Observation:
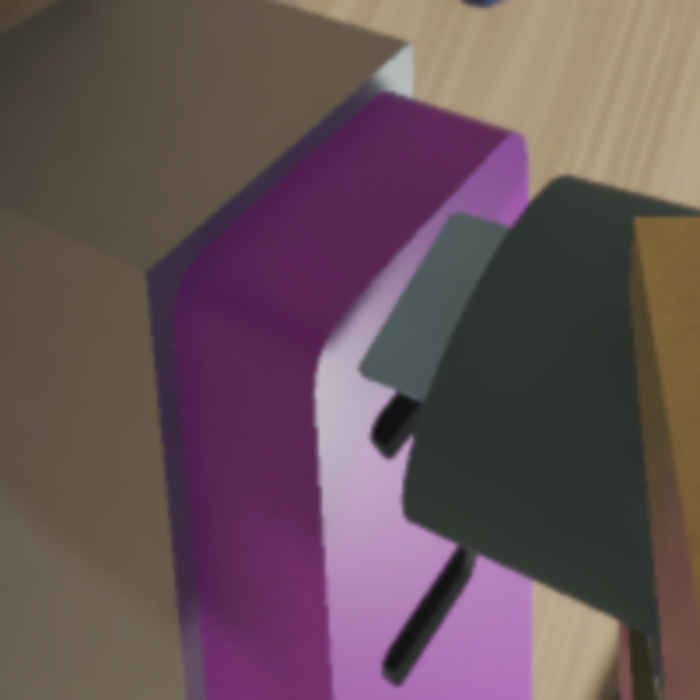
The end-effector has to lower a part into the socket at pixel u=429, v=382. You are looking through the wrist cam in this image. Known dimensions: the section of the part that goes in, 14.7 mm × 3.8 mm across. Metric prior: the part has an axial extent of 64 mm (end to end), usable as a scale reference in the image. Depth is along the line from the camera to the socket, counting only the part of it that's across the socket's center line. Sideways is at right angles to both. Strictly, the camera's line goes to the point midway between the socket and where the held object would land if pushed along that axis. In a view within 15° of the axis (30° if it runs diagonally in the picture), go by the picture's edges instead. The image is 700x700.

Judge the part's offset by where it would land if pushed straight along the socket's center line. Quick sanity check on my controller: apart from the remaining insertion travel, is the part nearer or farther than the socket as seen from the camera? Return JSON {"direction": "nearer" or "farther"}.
{"direction": "nearer"}
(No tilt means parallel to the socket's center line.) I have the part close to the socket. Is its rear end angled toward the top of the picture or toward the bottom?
Top
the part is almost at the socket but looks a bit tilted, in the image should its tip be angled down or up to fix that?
its tip should be angled up.
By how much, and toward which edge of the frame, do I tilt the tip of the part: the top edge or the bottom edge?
3° toward the top edge
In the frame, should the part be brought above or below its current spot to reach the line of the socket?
Below
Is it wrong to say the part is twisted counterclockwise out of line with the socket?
No
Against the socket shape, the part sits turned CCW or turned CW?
CCW
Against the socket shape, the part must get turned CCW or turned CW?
CW
